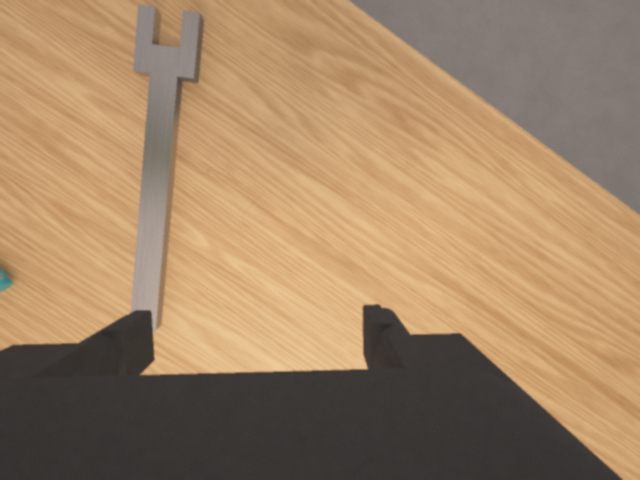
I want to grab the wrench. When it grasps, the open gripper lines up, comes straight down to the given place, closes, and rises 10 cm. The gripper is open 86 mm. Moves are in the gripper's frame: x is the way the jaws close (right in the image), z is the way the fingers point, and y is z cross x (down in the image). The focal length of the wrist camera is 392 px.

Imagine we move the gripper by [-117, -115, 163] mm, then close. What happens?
It's held firmly, and lifts cleanly.
